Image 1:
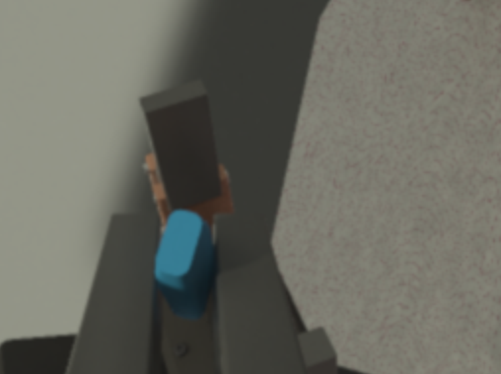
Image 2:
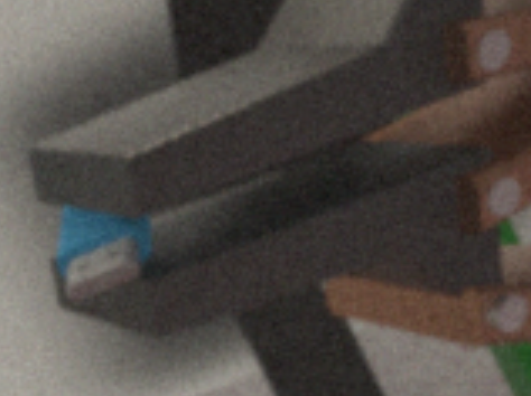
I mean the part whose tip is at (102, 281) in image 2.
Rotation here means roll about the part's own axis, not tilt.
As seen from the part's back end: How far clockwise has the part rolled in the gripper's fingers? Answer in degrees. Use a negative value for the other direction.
17

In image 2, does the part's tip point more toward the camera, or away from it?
toward

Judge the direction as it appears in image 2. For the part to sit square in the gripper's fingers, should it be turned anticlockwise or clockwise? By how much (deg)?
clockwise, 17°

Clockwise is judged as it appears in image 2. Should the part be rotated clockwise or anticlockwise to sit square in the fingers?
clockwise

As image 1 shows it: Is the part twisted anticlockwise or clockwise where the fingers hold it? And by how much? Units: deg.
clockwise, 17°
